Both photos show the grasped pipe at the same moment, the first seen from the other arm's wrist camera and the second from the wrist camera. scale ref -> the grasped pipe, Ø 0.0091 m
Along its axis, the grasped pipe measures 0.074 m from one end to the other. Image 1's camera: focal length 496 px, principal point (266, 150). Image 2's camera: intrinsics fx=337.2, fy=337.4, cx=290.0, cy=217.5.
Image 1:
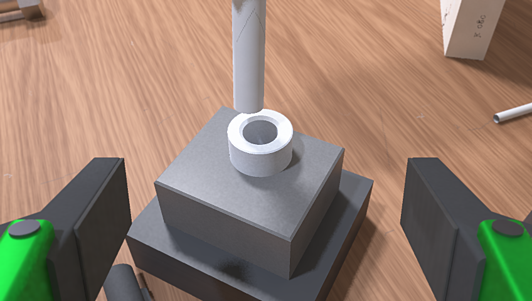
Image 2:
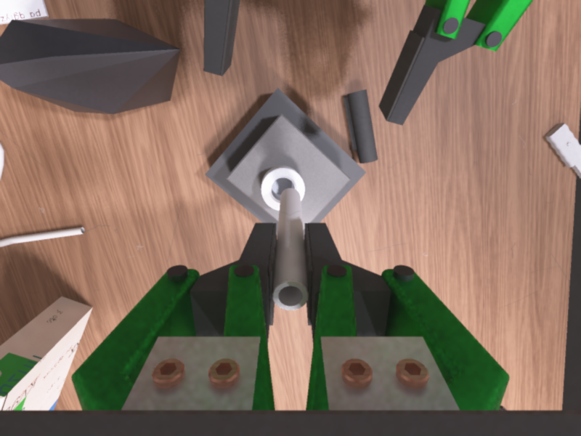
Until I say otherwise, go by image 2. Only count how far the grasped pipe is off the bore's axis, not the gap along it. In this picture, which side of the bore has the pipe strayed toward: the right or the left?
It has strayed toward the right.
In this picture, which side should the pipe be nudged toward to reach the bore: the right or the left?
It should be nudged toward the left.
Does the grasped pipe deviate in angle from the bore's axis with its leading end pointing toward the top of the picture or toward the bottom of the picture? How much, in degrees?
up, 8°
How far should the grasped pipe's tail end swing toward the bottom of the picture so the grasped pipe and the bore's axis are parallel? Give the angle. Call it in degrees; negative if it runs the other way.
-8
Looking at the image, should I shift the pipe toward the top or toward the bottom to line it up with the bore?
Shift it toward the top of the image.
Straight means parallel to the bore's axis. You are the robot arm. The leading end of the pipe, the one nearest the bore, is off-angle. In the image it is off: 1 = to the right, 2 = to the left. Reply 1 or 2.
1
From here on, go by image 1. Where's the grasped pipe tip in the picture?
(248, 105)
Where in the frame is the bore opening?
(260, 129)
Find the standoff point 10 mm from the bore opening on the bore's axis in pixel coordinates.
(259, 105)
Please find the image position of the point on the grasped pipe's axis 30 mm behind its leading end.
(248, 10)
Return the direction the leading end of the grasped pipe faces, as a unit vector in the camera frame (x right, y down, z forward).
[-0.02, 0.80, 0.60]
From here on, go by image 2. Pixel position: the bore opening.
(283, 189)
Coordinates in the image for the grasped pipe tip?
(290, 197)
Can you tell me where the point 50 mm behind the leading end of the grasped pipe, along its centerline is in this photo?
(290, 250)
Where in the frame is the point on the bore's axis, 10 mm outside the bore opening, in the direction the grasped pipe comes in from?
(284, 193)
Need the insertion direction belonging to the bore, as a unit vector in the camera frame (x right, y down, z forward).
[-0.07, -0.25, 0.97]
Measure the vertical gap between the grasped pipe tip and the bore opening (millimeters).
9 mm
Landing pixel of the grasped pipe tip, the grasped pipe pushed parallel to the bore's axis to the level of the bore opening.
(289, 194)
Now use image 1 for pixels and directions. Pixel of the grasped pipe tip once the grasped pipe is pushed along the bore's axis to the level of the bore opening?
(249, 126)
